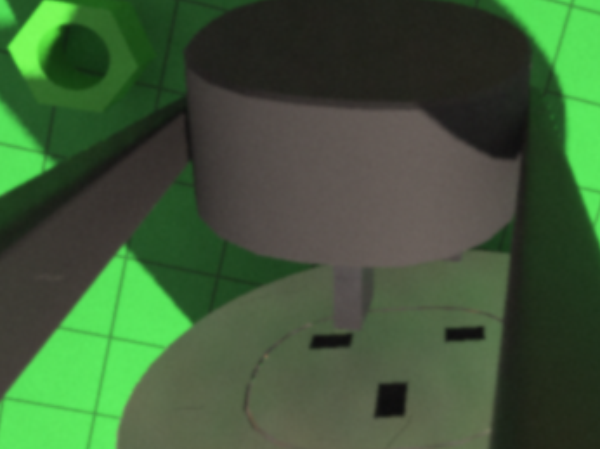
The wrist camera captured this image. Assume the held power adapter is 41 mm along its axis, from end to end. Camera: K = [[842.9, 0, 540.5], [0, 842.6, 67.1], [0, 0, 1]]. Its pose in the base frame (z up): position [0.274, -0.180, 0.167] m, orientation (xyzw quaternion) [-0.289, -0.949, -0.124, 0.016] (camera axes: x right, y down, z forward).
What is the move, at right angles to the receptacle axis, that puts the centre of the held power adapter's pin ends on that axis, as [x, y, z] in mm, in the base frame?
[-3.6, 2.4, 4.1]
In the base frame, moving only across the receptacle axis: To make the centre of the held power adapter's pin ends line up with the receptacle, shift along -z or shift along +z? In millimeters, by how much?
+z, 4.1 mm
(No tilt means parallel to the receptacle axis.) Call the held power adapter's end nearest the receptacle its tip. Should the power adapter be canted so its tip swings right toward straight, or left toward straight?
Right
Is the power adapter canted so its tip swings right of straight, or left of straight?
Left
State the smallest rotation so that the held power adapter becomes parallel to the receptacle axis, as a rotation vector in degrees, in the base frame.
[7, -5, 4]
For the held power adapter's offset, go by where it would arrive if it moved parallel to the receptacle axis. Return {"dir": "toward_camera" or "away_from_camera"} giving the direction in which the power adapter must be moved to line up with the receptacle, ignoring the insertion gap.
{"dir": "toward_camera"}
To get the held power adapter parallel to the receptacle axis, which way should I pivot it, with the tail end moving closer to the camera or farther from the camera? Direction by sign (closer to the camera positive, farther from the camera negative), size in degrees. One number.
-9
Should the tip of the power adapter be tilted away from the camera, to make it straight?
No
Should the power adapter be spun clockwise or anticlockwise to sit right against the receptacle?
anticlockwise
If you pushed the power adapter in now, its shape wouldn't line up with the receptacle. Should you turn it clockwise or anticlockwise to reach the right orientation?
Turn it anticlockwise.
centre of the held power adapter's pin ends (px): x=365, y=284
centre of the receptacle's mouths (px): x=394, y=370
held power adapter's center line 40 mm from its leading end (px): x=366, y=44
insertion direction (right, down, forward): [0.00, 0.97, 0.23]
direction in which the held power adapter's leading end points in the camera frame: [-0.08, 0.93, 0.36]
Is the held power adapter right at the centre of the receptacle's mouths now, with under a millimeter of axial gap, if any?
no
